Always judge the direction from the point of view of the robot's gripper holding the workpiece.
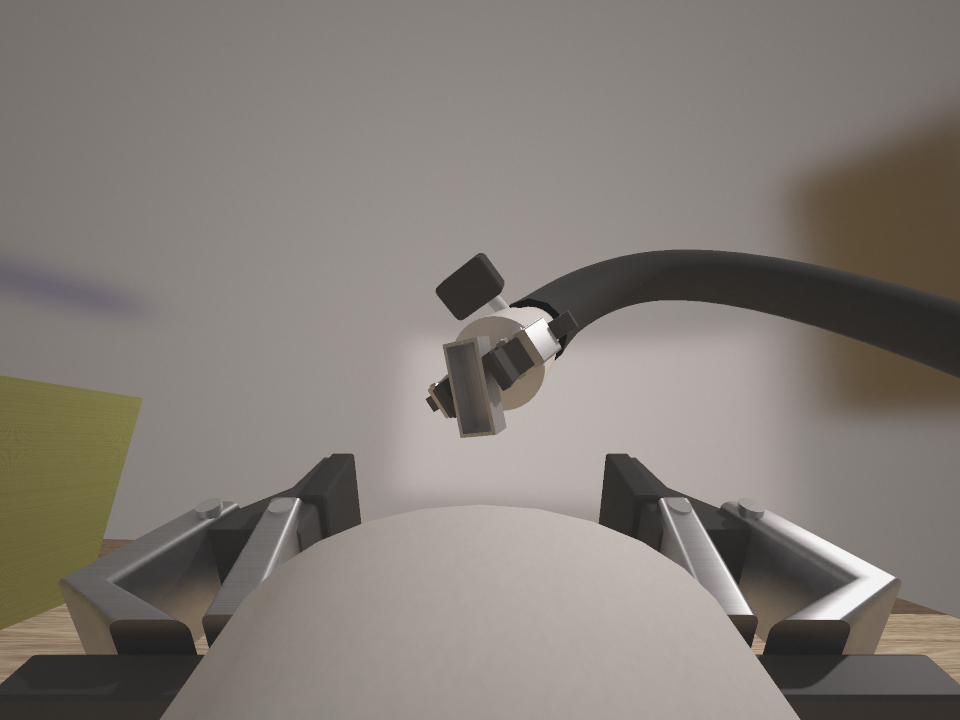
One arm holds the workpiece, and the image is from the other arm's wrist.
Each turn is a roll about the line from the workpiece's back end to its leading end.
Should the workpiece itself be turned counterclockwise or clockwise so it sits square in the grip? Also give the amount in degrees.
clockwise, 19°

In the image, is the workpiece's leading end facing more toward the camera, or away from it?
toward
